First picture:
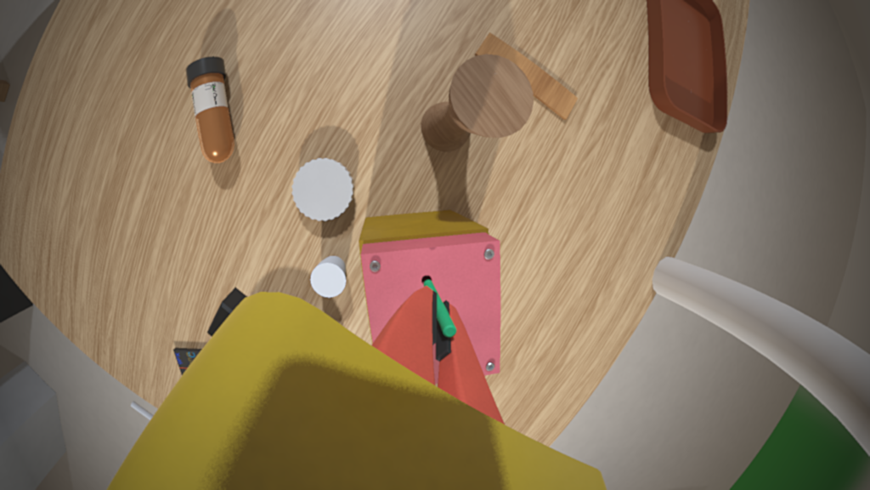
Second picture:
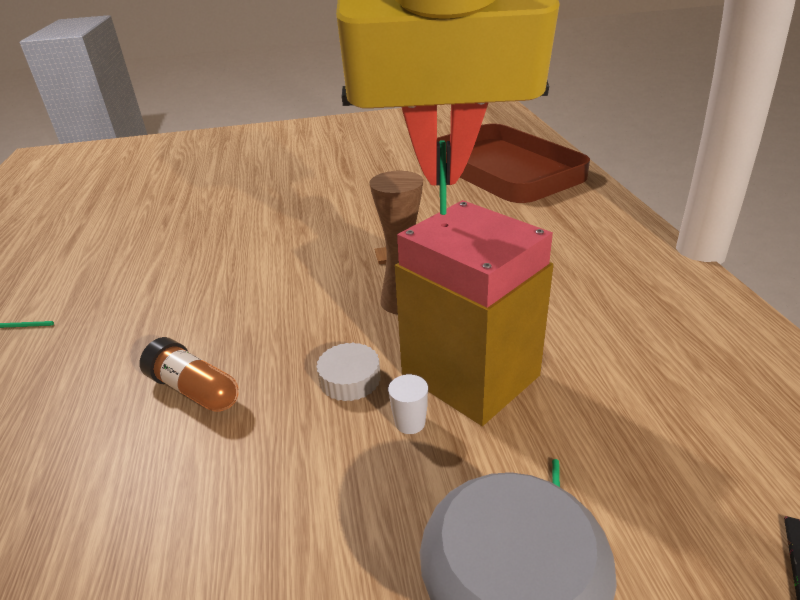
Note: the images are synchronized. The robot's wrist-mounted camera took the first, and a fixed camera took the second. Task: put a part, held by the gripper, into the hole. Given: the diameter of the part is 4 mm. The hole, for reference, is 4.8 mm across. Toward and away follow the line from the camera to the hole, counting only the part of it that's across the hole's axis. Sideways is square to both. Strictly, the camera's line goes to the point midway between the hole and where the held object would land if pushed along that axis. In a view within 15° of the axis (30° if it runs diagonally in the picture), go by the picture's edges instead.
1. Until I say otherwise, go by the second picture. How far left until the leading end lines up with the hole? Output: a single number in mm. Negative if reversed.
-0.8
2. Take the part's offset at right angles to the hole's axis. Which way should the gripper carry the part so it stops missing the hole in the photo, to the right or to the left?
It should carry it to the right.
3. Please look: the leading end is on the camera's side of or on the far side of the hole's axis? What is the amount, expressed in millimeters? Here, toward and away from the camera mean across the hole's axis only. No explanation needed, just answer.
0.2 mm to the far side
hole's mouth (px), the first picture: (426,280)
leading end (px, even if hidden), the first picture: (428,284)
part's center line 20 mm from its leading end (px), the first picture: (436,301)
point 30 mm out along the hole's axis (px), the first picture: (438,305)
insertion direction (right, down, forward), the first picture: [-0.16, -0.20, 0.97]
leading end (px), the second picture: (443,214)
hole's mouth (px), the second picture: (444,225)
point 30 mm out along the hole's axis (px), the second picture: (444,179)
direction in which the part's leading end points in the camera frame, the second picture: [0.06, 0.82, 0.57]
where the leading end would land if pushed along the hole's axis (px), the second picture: (443,225)
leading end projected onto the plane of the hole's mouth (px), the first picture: (425,278)
